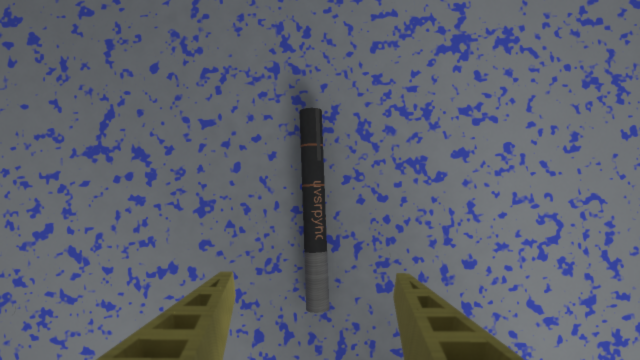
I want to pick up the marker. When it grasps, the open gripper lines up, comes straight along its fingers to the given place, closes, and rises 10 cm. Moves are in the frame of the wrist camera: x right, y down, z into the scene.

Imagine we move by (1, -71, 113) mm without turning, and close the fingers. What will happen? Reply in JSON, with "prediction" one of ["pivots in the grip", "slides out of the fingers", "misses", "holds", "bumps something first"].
{"prediction": "misses"}
